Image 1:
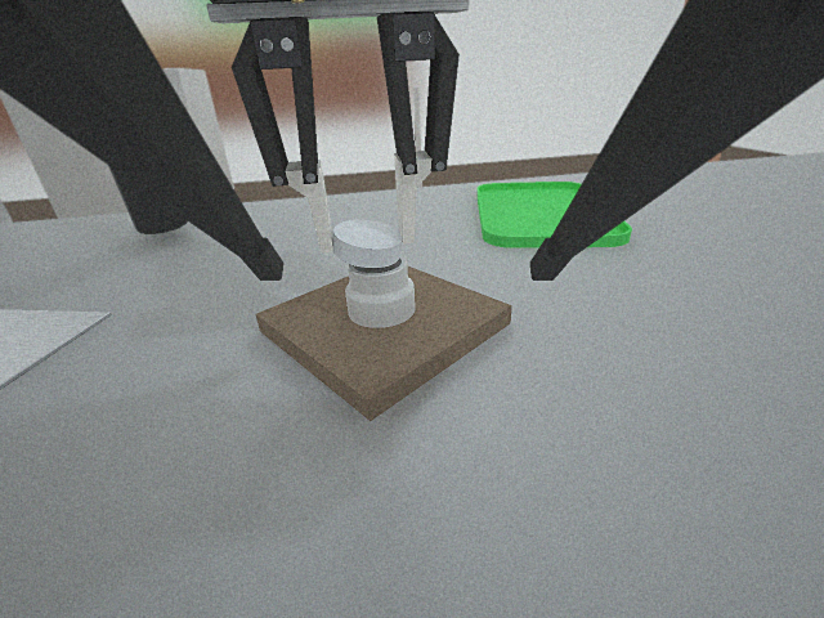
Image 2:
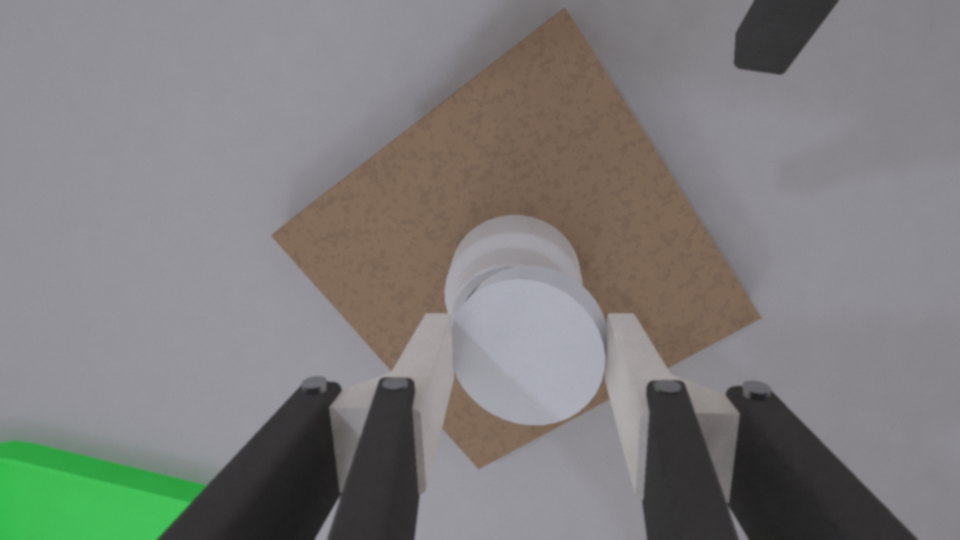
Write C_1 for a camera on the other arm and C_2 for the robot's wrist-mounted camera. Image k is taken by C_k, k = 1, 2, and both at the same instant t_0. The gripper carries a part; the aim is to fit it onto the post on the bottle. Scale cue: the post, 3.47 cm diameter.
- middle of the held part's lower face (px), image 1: [366, 251]
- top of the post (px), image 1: [377, 262]
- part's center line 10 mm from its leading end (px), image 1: [368, 235]
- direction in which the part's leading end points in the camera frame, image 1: [-0.15, 0.84, 0.52]
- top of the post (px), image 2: [512, 322]
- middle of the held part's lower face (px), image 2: [533, 336]
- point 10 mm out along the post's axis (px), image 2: [511, 341]
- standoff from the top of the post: 7.6 mm
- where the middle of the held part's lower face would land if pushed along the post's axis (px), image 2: [533, 322]
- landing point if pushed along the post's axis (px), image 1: [367, 264]
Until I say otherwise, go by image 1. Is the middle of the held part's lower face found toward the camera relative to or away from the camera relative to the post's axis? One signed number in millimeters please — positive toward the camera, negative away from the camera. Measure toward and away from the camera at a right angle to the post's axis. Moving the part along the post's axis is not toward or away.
+0.4
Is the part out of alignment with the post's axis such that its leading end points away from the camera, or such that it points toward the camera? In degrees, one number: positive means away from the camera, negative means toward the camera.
+5
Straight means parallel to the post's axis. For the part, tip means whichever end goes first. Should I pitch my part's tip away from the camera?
No.
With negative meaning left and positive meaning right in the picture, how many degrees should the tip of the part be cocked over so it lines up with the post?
11°
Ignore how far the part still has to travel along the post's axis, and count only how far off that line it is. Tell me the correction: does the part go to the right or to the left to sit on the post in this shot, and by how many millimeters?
To the right, 5.7 millimeters
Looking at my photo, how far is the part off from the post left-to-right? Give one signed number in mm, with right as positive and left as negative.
-5.7 mm
